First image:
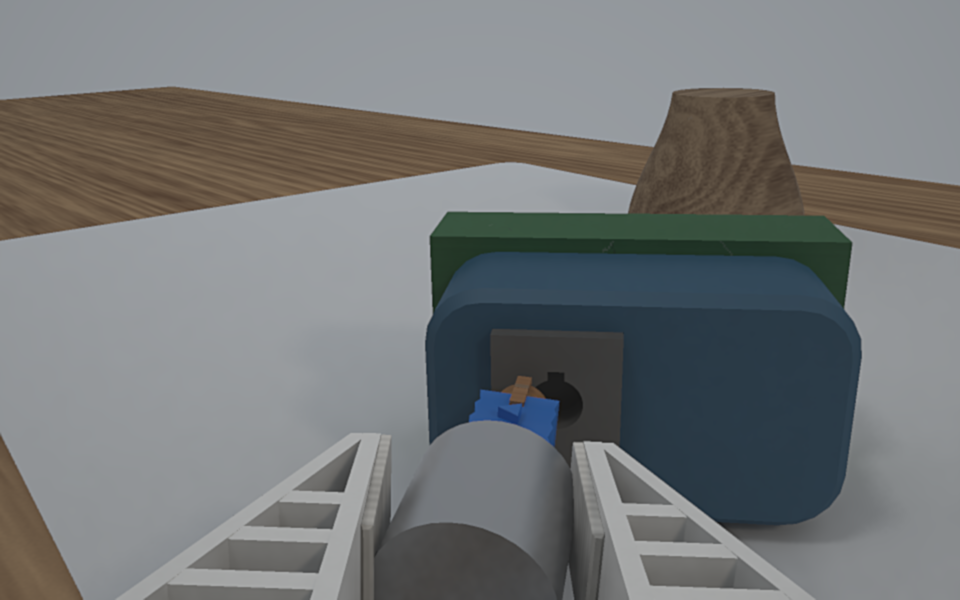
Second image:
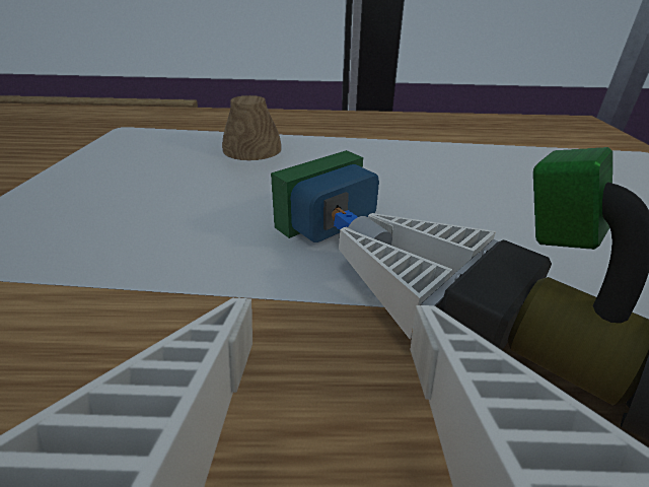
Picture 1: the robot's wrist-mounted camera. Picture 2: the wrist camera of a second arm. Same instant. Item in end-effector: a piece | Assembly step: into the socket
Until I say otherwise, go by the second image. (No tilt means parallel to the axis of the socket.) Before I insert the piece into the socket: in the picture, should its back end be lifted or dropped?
Lifted

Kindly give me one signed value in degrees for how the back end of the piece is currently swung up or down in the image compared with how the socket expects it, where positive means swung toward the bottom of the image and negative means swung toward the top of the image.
+4°

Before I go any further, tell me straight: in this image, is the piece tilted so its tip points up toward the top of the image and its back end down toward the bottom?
Yes

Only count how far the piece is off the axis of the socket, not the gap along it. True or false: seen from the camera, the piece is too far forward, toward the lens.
True

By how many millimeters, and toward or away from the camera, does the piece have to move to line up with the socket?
4.9 mm away from the camera.

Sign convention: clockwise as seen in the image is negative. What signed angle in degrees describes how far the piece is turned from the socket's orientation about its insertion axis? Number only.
-5

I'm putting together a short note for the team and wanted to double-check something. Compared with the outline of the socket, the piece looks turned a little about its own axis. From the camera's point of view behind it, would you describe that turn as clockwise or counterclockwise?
Clockwise
